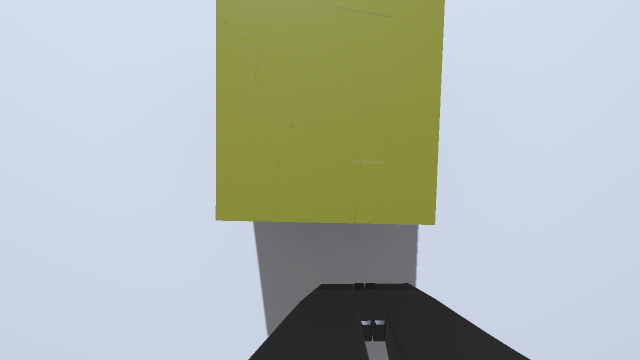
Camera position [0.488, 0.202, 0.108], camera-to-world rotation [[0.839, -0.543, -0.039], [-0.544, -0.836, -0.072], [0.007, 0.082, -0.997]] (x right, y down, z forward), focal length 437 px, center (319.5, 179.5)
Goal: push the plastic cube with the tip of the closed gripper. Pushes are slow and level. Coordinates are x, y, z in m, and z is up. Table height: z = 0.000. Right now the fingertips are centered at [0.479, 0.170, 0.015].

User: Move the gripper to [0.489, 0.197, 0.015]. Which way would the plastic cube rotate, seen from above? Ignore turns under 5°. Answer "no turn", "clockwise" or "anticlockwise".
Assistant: no turn

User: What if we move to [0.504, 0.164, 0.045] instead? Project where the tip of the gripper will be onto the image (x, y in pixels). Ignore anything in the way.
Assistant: [548, 301]

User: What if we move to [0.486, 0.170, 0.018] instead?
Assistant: [392, 279]
